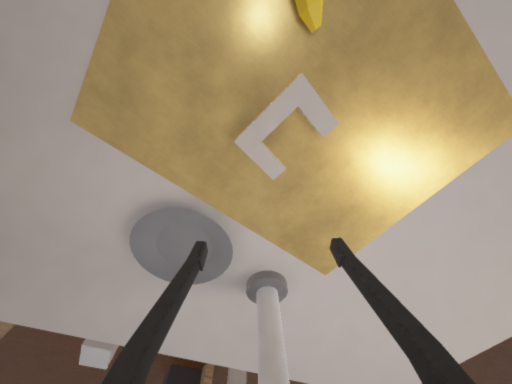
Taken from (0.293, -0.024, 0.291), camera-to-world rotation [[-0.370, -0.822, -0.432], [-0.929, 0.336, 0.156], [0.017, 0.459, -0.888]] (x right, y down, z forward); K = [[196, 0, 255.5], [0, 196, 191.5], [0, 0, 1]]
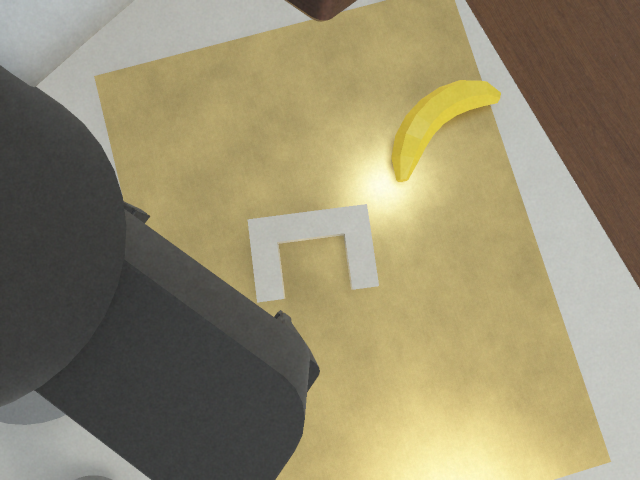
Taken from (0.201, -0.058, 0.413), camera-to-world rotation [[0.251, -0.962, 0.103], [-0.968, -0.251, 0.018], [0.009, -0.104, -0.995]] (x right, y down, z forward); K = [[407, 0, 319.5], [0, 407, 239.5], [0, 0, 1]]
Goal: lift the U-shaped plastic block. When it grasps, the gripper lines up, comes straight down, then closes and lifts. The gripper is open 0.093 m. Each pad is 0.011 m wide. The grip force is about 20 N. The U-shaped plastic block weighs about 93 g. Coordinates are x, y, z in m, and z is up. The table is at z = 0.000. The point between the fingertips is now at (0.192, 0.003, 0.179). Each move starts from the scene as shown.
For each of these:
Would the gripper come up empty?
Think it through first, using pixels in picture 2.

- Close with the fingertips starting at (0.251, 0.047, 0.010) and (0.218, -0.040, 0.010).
Open fingertips: (227, 207) and (303, 261)
Their height above the table: 0.010 m
Way in: clear.
The fingers overlap it by 0.007 m from their tips.
Width at the pads: 0.041 m
Once gripped, the pads press on it about 20° from head-on.
Weight: about 93 g
Center of mass: (311, 245), 0.047 m horizontally from the middle of where it's gripped
The pads can hold that.
Answer: No

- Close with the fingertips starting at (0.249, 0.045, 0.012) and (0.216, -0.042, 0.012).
Open fingertips: (228, 209) and (304, 263)
Their height above the table: 0.012 m
Way in: clear.
The fingers overlap it by 0.005 m from their tips.
Width at the pads: 0.041 m
Once gripped, the pads press on it about 20° from head-on.
Weight: about 93 g
Center of mass: (311, 245), 0.047 m horizontally from the middle of where it's gripped
The pads can hold that.
Answer: No

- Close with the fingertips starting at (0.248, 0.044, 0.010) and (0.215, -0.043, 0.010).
Open fingertips: (230, 210) and (305, 264)
Their height above the table: 0.010 m
Way in: clear.
The fingers overlap it by 0.007 m from their tips.
Width at the pads: 0.043 m
Once gripped, the pads press on it about 20° from head-on.
Weight: about 93 g
Center of mass: (311, 245), 0.047 m horizontally from the middle of where it's gripped
The pads can hold that.
Answer: No

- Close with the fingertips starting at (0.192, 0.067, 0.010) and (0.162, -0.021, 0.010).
Open fingertips: (191, 259) and (269, 311)
Their height above the table: 0.010 m
Way in: clear.
The fingers overlap it by 0.007 m from their tips.
They only catch its edge, so the first finger pushes it aside.
Answer: Yes

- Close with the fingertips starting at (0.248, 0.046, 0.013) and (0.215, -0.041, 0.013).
Open fingertips: (227, 209) and (303, 263)
Their height above the table: 0.013 m
Way in: clear.
The fingers overlap it by 0.005 m from their tips.
Width at the pads: 0.043 m
Once gripped, the pads press on it about 20° from head-on.
Weight: about 93 g
Center of mass: (311, 245), 0.047 m horizontally from the middle of where it's gripped
The pads can hold that.
Answer: No
